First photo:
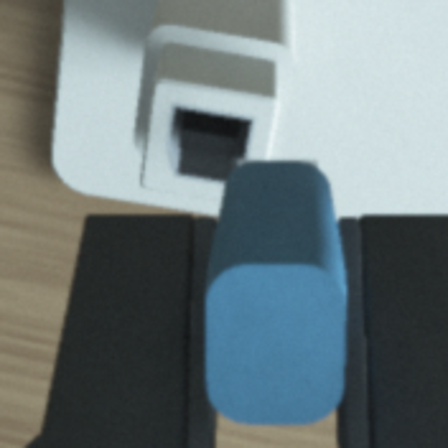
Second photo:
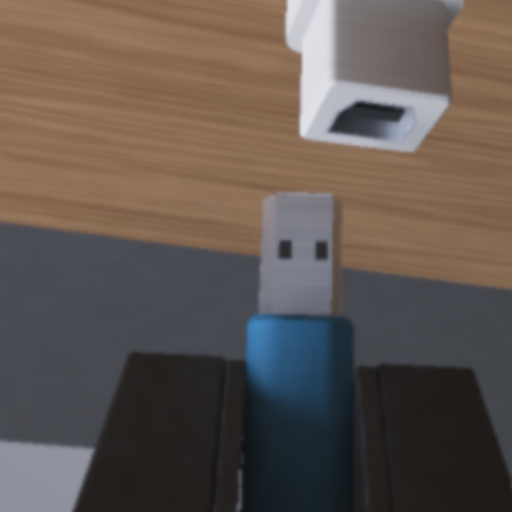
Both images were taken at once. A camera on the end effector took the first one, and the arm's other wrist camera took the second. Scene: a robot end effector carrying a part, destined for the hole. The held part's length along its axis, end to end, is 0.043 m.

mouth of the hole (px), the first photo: (208, 146)
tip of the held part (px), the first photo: (277, 193)
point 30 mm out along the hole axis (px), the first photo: (191, 277)
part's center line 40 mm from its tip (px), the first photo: (275, 331)
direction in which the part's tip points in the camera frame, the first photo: [0.01, -0.36, 0.93]
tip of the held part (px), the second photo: (302, 201)
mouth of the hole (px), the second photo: (374, 120)
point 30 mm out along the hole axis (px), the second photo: (379, 406)
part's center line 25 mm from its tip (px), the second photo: (296, 466)
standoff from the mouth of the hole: 10 mm
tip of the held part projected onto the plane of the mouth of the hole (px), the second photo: (304, 113)
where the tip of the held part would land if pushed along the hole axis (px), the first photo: (277, 154)

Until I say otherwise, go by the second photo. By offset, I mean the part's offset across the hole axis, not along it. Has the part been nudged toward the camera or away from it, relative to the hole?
Toward it

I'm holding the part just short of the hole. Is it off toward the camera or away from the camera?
It's off toward the camera.

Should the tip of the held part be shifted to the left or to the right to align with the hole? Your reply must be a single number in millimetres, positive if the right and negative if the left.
8

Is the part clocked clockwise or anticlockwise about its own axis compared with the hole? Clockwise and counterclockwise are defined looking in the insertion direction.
anticlockwise

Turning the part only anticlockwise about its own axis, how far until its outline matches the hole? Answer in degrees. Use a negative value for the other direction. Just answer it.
-10

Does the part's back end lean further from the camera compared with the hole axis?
yes

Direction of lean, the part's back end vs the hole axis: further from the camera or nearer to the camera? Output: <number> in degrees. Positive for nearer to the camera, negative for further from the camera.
-10
